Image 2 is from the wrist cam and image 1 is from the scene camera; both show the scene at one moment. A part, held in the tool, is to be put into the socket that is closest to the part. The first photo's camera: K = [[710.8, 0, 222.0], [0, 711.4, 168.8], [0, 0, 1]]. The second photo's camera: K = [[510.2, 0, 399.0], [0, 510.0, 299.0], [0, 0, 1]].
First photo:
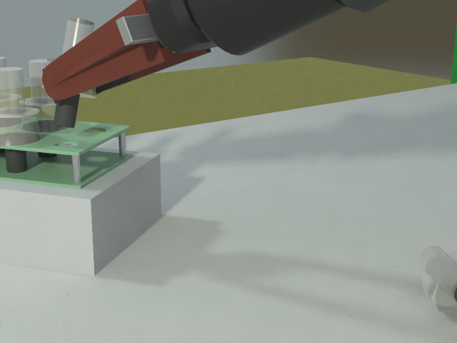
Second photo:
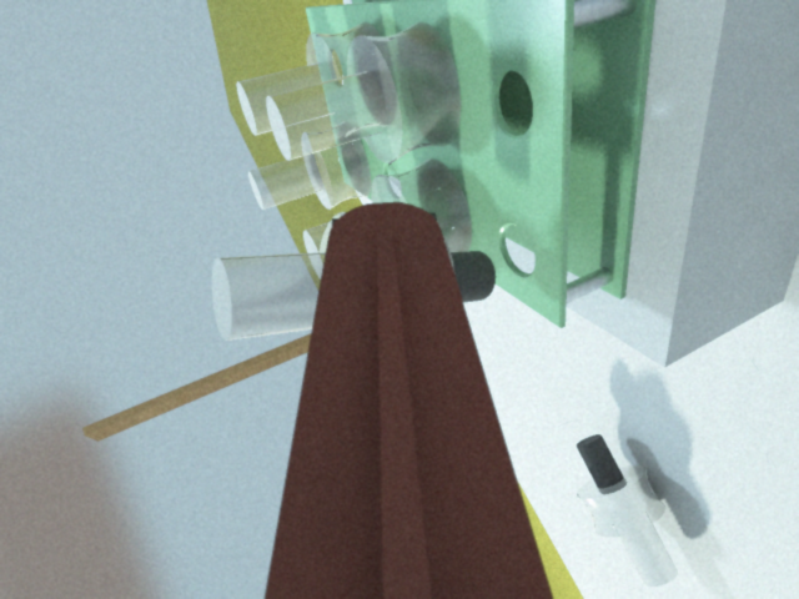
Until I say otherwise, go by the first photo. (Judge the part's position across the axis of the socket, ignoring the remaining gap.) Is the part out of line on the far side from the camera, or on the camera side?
On the camera side, 3 mm.

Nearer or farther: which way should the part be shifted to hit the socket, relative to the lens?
Farther

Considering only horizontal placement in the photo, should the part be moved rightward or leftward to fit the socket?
It should be moved rightward.

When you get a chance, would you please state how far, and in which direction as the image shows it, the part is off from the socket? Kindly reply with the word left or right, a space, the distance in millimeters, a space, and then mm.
left 1 mm

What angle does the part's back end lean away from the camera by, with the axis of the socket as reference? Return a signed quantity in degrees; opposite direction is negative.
15

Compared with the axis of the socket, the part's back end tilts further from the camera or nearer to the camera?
further

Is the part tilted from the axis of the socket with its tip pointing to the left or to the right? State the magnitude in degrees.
left, 13°

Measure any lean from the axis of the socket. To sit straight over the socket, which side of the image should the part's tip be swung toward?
Right
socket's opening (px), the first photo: [67, 144]
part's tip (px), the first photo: [63, 126]
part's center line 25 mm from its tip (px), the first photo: [70, 87]
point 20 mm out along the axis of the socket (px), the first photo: [65, 113]
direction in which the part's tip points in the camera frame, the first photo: [-0.16, 0.99, -0.01]
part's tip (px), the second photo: [479, 275]
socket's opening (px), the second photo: [516, 250]
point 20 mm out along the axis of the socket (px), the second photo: [455, 276]
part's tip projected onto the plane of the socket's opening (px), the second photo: [516, 260]
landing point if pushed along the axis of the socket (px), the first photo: [64, 145]

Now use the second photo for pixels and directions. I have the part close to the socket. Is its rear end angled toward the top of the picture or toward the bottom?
Top
